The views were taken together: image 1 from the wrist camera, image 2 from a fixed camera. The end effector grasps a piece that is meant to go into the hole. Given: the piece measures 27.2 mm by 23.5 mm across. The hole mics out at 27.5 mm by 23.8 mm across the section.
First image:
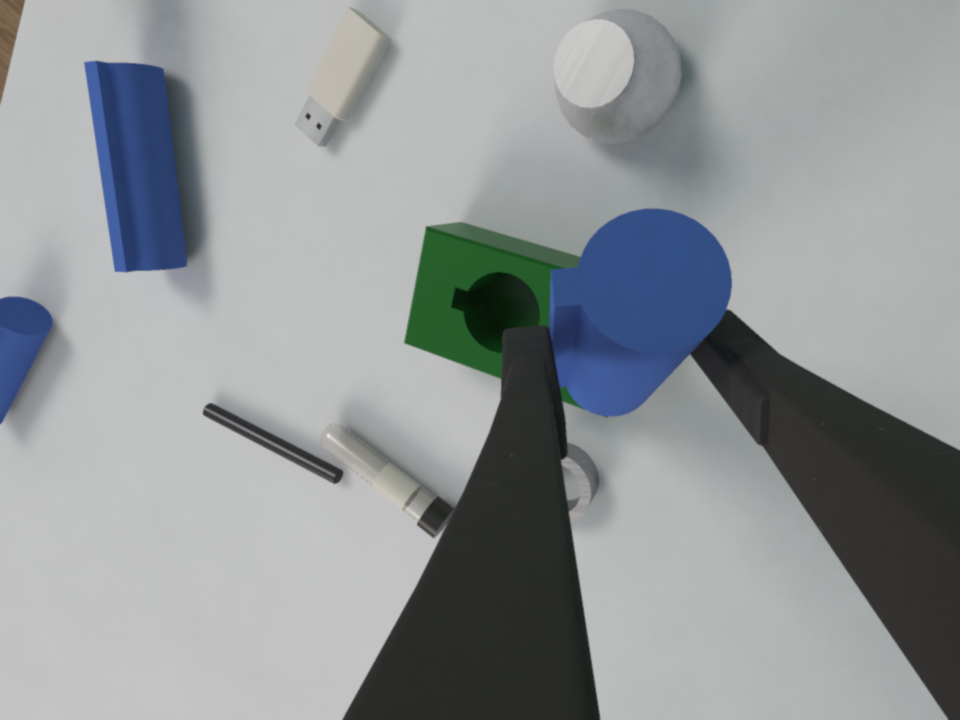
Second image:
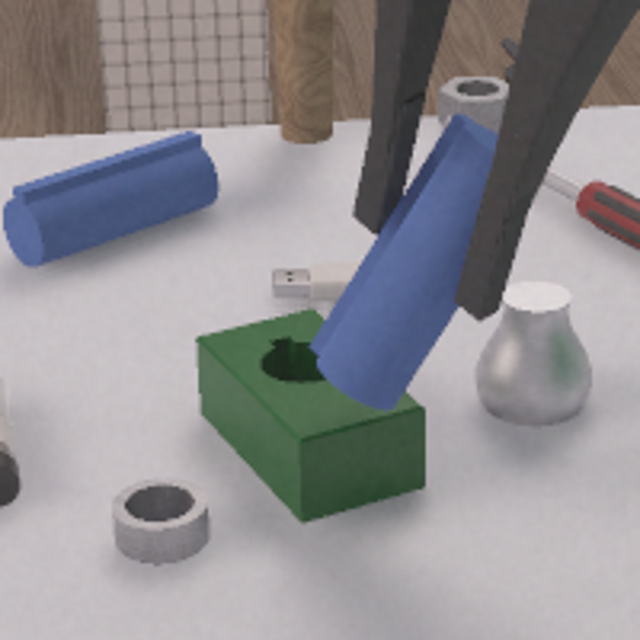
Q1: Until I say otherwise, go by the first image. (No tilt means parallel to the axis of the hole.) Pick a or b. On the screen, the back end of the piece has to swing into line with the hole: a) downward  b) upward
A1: a
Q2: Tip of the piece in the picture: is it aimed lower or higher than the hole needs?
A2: lower
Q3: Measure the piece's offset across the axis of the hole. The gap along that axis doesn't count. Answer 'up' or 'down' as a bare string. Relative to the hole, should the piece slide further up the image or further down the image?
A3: up
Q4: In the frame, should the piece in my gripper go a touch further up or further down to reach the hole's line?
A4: up
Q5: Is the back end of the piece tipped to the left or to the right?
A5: right
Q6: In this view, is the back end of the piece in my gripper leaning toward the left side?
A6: No
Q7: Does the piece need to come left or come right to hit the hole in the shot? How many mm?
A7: Left, 34.9 mm
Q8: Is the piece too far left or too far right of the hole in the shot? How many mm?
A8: Right, 34.9 mm
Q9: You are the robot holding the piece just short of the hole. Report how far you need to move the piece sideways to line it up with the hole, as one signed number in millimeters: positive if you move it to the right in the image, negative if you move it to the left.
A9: -34.9 mm
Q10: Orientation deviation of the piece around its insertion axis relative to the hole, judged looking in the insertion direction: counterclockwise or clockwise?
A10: counterclockwise
